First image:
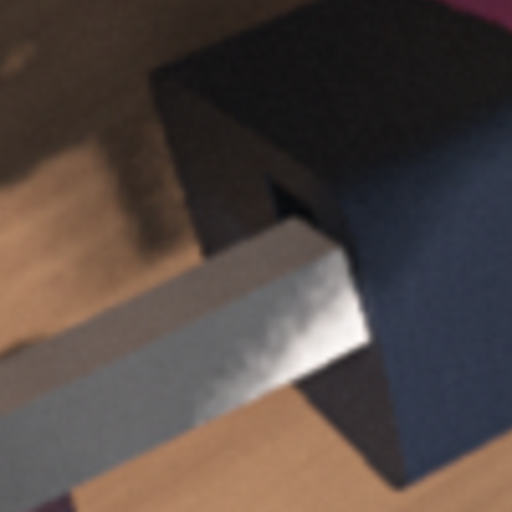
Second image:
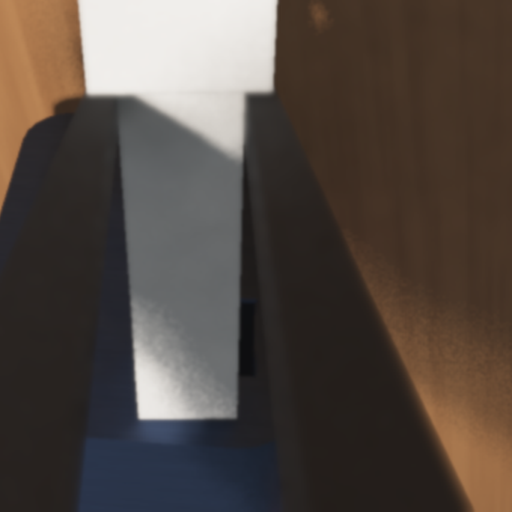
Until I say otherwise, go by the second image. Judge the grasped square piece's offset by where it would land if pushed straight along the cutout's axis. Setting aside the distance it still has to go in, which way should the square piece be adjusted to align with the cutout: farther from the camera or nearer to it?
Farther
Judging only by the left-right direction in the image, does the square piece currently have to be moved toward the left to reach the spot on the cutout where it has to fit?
No
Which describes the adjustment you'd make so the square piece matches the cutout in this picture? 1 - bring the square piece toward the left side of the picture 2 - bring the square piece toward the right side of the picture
2
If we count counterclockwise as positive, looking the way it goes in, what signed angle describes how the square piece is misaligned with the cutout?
4°
